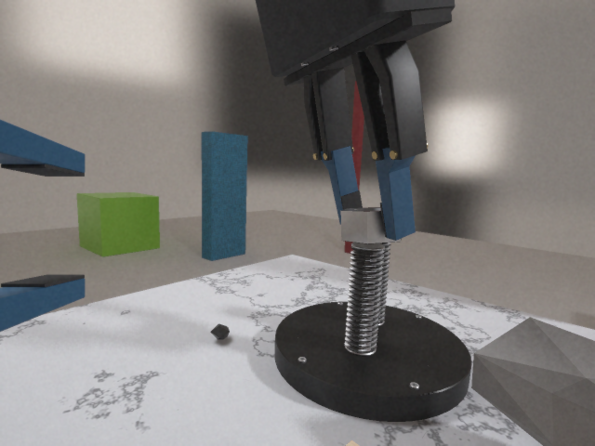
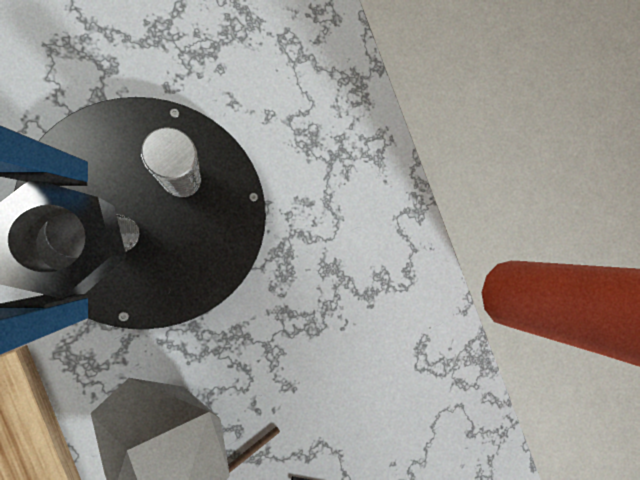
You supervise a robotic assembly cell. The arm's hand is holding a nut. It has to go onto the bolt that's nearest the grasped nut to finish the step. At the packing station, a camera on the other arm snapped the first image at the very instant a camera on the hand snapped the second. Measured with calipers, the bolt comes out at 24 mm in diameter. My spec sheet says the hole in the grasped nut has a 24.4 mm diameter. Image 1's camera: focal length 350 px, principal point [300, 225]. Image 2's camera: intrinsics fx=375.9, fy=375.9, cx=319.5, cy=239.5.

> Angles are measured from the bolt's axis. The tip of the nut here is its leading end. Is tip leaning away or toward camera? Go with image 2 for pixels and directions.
toward
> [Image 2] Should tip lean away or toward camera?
away
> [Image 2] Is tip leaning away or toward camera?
toward
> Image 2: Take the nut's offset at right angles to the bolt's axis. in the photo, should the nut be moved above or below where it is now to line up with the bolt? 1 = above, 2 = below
1
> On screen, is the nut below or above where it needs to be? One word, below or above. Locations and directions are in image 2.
below
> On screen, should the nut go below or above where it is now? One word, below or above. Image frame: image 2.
above
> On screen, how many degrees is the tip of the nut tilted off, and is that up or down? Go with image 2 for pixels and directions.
4°, down
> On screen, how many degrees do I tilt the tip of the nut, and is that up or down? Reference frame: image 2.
4°, up
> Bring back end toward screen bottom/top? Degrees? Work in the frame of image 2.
Toward screen bottom, 4°
